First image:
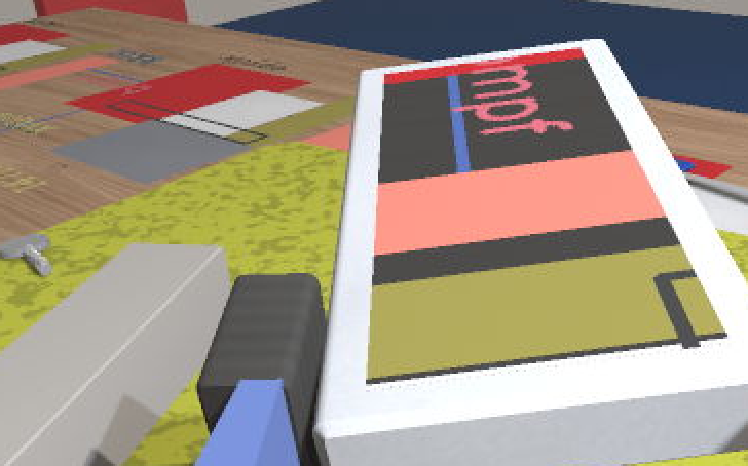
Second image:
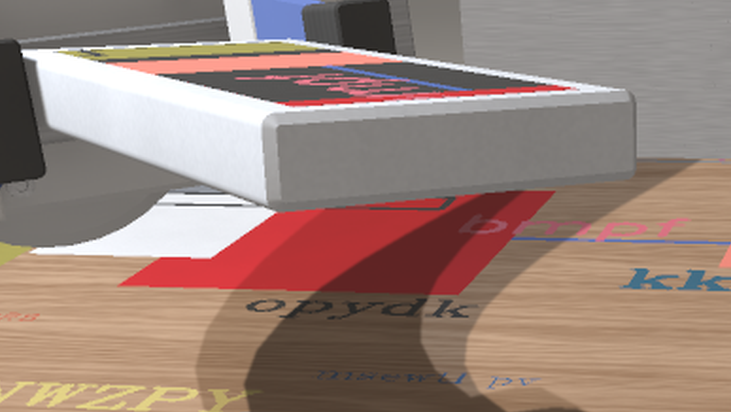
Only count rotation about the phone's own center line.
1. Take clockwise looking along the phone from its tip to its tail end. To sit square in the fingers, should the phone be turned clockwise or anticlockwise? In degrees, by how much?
anticlockwise, 5 degrees
